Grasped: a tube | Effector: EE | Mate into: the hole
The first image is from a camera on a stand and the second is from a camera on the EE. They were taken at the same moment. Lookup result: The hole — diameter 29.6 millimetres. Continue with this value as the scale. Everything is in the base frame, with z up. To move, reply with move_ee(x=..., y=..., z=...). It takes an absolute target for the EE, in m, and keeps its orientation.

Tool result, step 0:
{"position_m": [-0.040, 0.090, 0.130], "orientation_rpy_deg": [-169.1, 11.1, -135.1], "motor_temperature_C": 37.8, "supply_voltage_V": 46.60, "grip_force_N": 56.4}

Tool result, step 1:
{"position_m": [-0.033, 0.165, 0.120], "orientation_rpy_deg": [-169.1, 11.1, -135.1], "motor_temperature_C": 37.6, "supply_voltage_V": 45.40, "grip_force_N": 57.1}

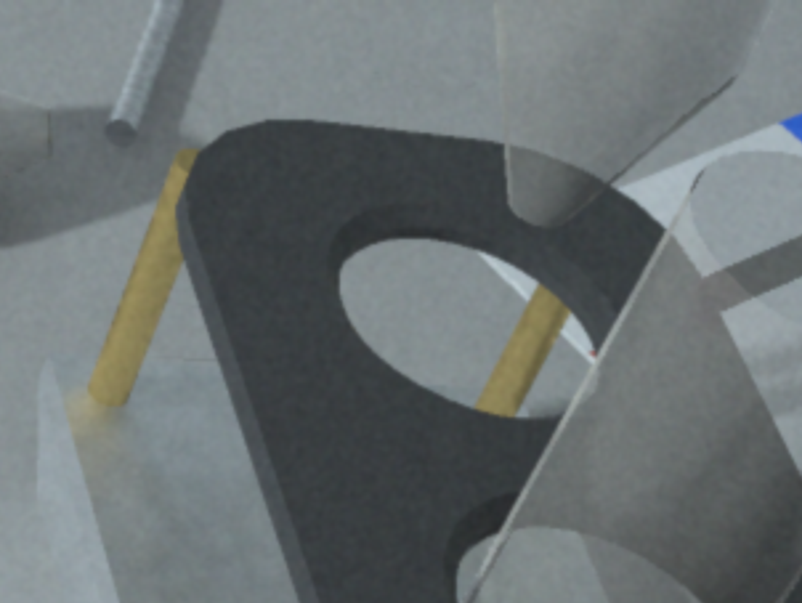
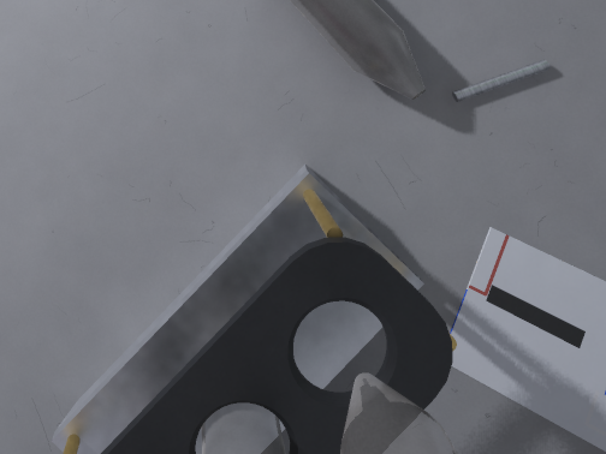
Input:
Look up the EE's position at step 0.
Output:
[-0.040, 0.090, 0.130]

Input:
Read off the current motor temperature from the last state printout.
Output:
37.6 C
